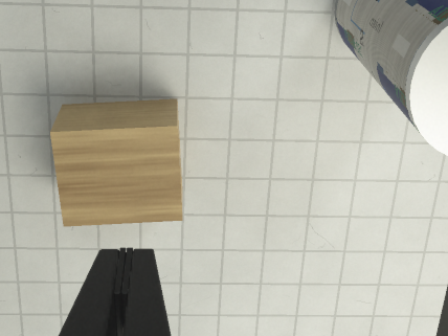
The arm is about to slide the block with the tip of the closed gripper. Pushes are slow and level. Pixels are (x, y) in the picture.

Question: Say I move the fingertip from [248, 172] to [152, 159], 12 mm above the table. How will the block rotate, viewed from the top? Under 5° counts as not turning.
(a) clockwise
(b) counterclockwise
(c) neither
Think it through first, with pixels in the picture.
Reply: In the picture, it goes mostly left.
The center of mass is at [121, 161]. Projected to the push's height, it's at [122, 155].
The push's line passes through the center of mass.
Pushing left, through the center of mass, slides it with almost no turn.
Answer: c
